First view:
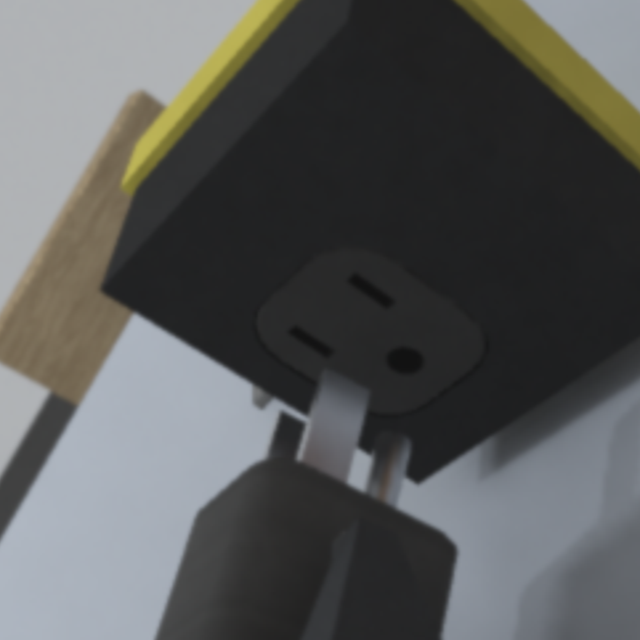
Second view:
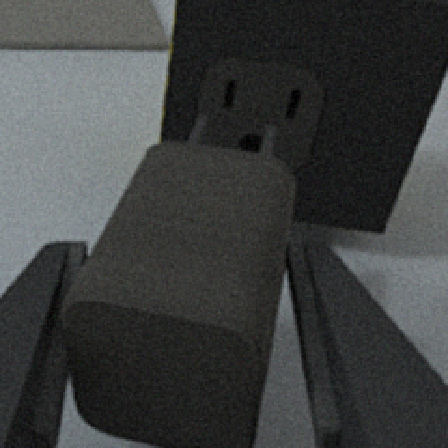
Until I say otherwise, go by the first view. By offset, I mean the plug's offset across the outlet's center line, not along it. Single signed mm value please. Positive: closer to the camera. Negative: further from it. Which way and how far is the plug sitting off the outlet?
-4.1
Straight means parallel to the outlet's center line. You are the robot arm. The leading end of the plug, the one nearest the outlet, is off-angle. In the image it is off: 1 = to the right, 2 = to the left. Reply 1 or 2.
1
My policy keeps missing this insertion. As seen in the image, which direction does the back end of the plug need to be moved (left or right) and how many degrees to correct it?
Right, 5 degrees
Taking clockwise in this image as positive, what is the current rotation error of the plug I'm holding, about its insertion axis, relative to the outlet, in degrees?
-7°
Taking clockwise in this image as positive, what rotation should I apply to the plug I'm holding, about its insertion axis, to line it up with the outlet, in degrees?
+7°
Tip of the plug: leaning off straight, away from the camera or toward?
Toward
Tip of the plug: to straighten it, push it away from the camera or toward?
Away
